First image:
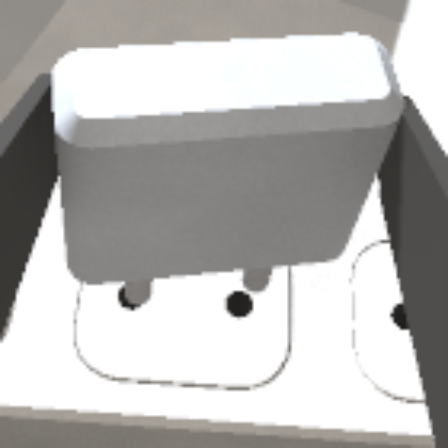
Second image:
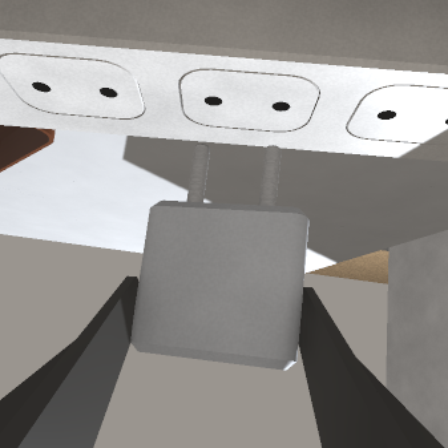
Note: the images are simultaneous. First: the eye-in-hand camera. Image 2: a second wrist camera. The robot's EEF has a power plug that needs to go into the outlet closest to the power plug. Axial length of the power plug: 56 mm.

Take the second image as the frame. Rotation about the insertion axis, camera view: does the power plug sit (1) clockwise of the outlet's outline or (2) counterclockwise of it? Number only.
2
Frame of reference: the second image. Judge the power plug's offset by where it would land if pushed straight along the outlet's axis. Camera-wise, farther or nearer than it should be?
Nearer
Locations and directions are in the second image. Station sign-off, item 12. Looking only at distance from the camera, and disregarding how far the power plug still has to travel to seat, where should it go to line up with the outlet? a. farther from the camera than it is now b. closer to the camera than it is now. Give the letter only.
a
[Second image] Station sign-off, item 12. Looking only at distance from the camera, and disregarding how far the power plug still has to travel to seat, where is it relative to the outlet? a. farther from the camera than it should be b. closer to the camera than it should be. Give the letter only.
b
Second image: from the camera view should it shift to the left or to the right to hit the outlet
to the right
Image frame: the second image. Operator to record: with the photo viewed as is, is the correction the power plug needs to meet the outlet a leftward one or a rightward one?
Rightward
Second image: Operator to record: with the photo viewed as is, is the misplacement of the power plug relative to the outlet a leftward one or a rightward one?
Leftward
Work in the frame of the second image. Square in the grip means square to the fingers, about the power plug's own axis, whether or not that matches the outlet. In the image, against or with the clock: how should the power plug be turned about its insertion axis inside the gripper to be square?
with the clock
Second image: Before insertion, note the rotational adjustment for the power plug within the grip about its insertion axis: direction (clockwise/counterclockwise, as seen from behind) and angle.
Clockwise, 11.5°
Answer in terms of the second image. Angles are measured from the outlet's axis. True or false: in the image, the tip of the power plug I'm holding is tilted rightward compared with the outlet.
True
